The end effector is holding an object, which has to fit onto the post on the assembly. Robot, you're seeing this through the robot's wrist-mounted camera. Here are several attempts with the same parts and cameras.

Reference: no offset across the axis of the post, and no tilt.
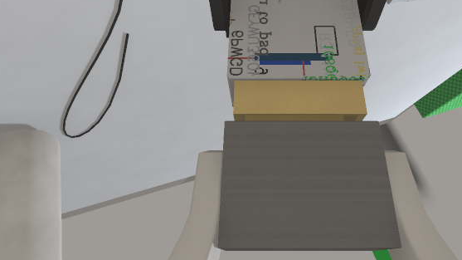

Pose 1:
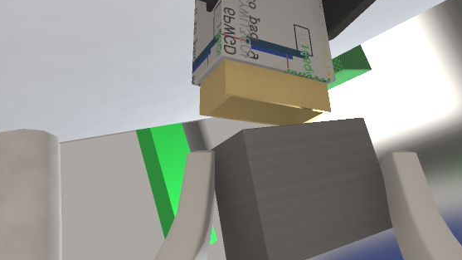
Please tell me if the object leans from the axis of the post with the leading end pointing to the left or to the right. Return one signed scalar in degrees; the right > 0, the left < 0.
-8.8
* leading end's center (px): [287, 133]
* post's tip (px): [266, 113]
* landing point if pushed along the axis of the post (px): [285, 109]
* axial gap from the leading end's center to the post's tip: 7.6 mm

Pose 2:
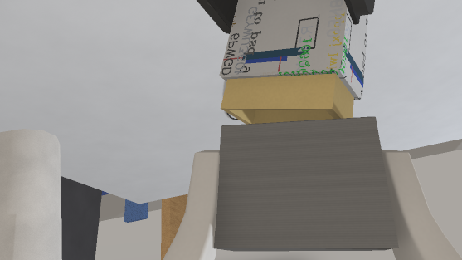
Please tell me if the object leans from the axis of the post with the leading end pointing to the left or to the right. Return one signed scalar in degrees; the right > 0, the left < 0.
-10.7
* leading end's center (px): [298, 134]
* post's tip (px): [284, 118]
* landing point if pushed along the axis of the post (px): [300, 118]
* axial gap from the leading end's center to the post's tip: 4.9 mm

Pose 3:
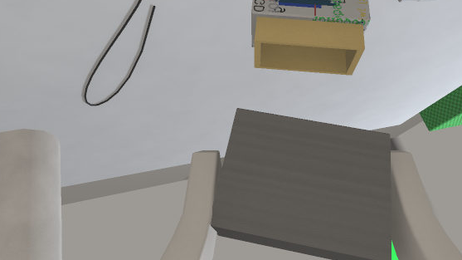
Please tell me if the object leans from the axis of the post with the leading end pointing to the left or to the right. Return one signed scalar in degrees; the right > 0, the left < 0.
5.9
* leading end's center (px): [307, 135]
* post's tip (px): [305, 58]
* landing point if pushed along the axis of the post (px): [308, 48]
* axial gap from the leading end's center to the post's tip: 31.4 mm

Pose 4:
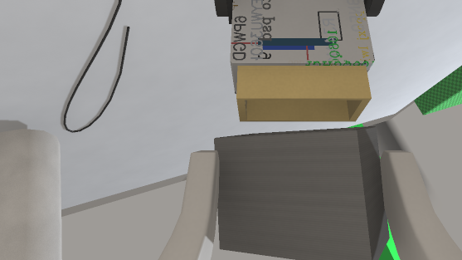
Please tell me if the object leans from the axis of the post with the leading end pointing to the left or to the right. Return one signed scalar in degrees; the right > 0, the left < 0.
-1.8
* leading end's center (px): [294, 131]
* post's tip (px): [300, 110]
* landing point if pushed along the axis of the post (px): [293, 110]
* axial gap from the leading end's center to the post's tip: 6.6 mm

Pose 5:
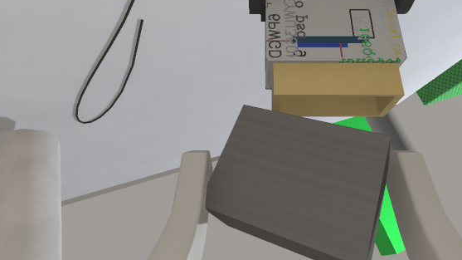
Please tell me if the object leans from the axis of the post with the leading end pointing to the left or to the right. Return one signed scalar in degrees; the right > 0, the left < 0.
19.9
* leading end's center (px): [316, 136]
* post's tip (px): [333, 106]
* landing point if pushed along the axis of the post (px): [313, 106]
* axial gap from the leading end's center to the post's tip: 9.4 mm

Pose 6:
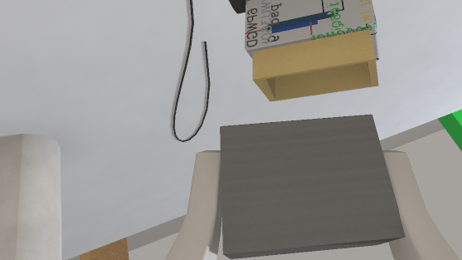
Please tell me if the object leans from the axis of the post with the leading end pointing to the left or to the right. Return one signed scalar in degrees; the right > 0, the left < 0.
-5.1
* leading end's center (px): [293, 134]
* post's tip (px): [316, 82]
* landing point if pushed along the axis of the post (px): [290, 83]
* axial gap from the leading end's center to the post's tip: 17.3 mm

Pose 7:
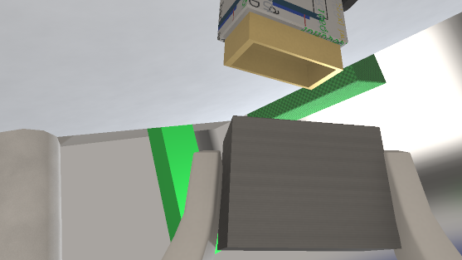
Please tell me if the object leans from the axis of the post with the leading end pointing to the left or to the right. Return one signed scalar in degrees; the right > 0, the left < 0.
0.0
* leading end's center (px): [296, 134]
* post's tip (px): [284, 67]
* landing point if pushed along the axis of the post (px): [292, 62]
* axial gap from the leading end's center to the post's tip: 25.2 mm
